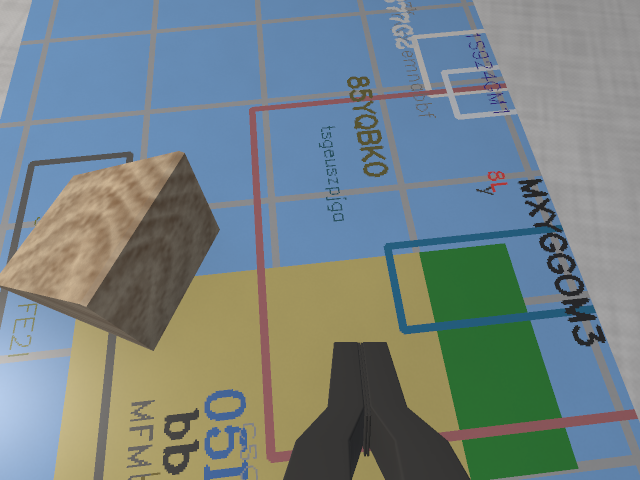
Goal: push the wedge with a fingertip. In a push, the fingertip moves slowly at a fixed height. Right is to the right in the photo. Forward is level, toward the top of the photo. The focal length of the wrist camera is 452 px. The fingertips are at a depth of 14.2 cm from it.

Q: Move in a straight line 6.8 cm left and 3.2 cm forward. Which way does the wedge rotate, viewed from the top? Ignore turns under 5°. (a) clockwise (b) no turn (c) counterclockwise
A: b

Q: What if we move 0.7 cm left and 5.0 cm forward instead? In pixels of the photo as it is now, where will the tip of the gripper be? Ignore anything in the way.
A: (336, 221)
